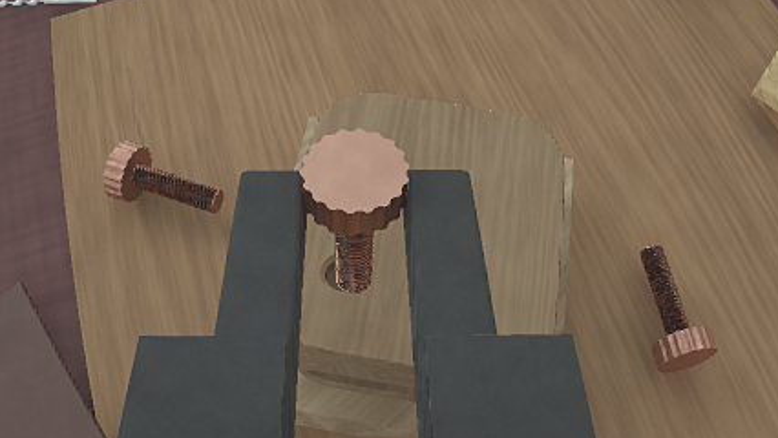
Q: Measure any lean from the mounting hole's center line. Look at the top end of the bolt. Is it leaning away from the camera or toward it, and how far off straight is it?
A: Away from the camera, 5 degrees
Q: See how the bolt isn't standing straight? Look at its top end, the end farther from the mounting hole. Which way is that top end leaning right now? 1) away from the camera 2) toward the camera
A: 1
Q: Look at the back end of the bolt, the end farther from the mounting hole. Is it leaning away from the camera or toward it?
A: Away
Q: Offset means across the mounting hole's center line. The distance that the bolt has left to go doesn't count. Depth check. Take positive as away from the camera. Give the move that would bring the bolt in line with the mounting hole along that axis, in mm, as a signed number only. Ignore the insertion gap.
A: +11.1
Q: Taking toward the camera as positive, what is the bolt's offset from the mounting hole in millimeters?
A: 11.1 mm
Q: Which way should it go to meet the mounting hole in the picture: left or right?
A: Left
